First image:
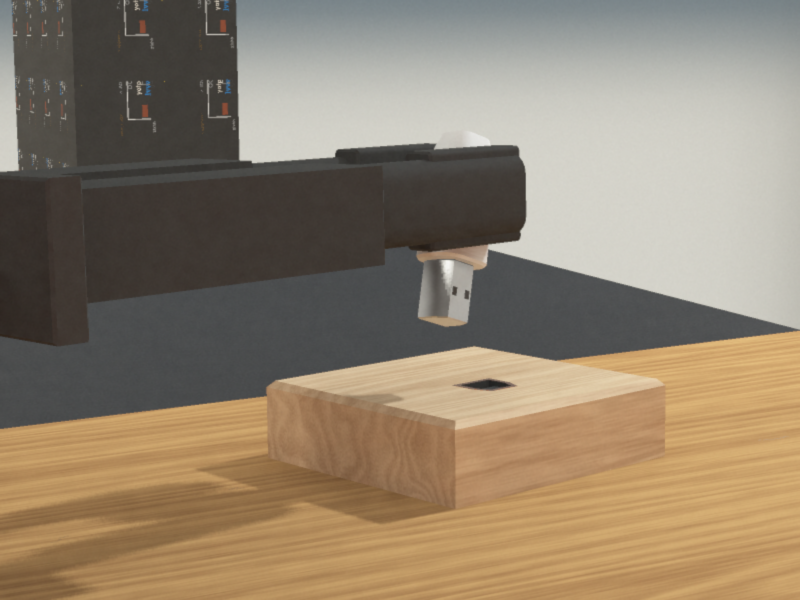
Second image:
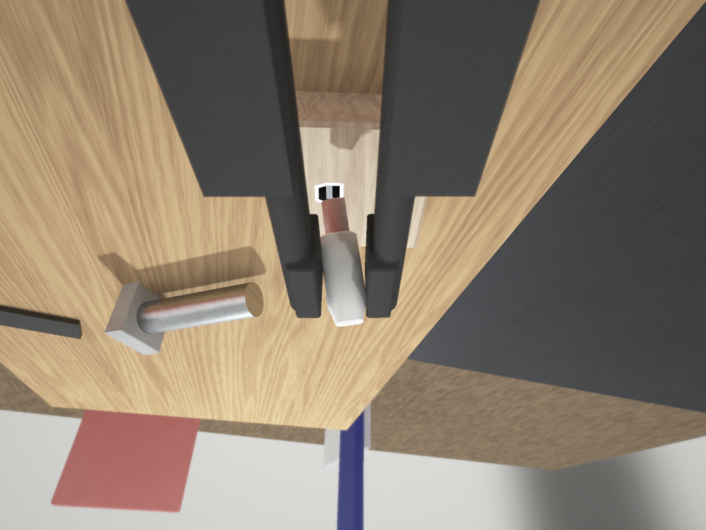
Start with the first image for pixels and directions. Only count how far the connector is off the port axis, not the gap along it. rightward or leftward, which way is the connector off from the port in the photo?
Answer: leftward
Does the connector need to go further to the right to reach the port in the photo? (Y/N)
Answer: Y
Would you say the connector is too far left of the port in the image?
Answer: Yes
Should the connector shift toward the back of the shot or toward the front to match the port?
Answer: Toward the back
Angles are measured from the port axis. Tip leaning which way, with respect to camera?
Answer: Toward the camera.
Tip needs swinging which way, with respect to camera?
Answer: Away from the camera.
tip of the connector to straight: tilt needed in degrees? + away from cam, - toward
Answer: +20°
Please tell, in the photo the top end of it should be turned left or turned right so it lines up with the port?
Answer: left
